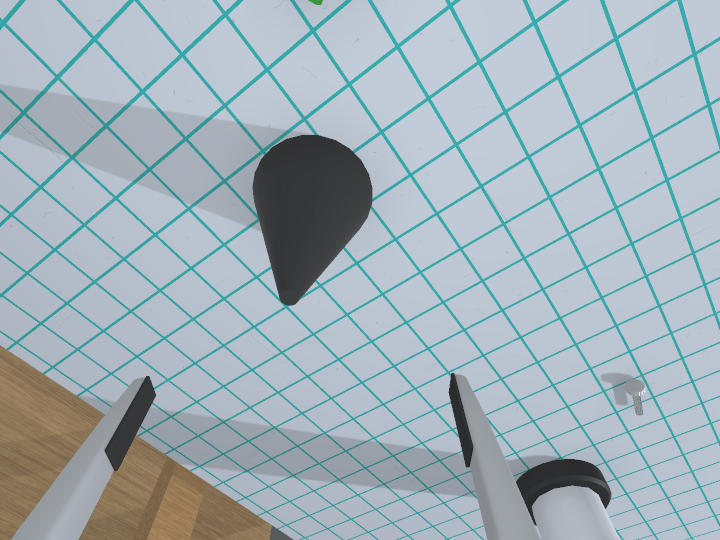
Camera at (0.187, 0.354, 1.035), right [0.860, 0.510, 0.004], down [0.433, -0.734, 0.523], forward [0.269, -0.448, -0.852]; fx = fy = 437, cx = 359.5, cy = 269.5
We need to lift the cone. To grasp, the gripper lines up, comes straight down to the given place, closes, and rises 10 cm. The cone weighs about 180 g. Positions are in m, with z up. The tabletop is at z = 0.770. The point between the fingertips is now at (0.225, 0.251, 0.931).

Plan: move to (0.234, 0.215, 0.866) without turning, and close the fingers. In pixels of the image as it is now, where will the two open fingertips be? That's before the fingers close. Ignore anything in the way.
(200, 339) and (396, 337)

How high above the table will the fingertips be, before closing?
0.096 m

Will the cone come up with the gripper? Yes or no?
No
